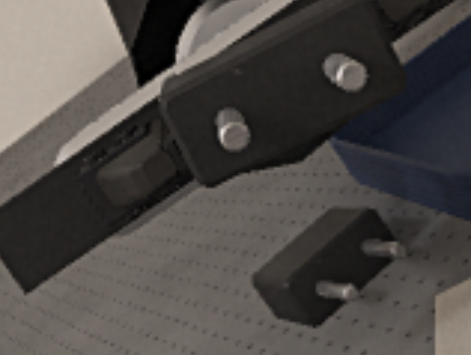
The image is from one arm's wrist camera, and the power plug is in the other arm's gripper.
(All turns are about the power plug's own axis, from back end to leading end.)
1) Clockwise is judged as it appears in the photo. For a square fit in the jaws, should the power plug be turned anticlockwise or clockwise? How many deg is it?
8° anticlockwise

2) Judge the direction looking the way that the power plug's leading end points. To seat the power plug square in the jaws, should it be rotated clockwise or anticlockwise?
clockwise

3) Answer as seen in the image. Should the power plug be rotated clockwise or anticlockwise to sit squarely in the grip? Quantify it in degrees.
8° anticlockwise

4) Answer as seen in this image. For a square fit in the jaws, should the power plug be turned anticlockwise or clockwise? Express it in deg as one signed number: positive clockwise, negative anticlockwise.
-8
